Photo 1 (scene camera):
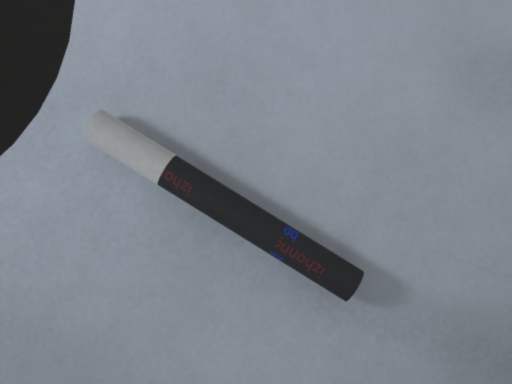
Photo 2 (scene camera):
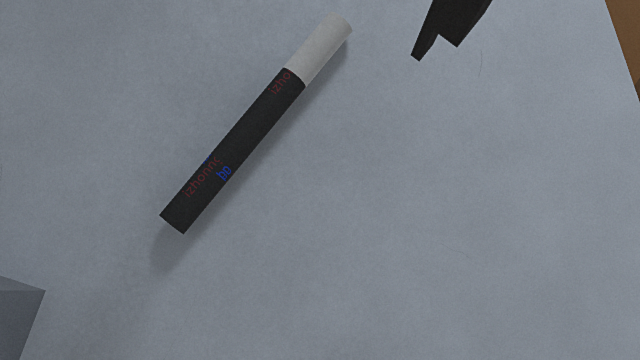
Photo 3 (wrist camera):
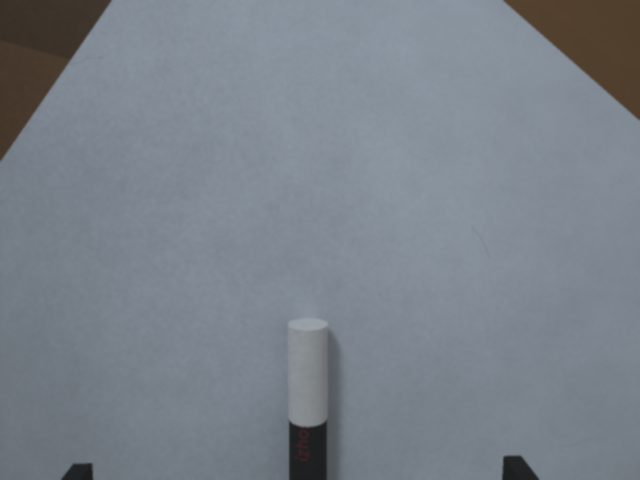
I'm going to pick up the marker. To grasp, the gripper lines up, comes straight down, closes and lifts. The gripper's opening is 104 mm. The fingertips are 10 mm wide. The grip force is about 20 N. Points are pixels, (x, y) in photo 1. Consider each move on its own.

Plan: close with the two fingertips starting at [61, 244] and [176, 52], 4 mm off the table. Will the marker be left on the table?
No.

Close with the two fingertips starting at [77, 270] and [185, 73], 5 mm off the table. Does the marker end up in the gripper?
Yes.
